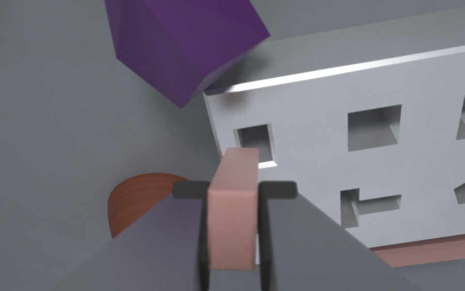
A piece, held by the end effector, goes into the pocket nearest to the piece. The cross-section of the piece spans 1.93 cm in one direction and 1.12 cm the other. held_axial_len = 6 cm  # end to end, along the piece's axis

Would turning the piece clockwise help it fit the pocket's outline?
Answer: No.
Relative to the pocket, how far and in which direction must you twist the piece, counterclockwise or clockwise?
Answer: Twist it 10° counterclockwise.
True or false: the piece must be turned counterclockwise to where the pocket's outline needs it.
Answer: True
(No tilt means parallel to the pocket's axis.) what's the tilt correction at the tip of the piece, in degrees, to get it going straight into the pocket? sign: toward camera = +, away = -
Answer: +32°
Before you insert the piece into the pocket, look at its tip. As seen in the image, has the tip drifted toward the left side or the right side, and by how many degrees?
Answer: The right side, 3 degrees
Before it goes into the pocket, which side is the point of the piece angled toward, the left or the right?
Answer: It's angled toward the right.
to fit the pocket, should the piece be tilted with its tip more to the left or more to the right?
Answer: left
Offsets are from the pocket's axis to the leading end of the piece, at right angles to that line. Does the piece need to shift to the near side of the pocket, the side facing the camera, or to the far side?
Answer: far
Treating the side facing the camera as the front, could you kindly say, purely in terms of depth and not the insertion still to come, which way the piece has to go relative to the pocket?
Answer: Toward the back
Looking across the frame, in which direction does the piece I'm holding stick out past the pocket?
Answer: To the left.
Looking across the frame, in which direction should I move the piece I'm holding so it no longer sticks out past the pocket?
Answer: To the right.
